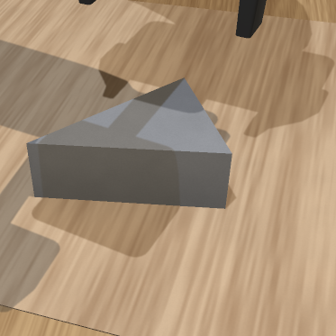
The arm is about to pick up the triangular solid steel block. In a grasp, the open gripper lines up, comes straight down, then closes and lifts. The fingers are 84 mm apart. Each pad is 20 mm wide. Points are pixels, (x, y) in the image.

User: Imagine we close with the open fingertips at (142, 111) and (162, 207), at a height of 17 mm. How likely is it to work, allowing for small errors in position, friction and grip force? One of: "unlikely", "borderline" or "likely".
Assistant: borderline
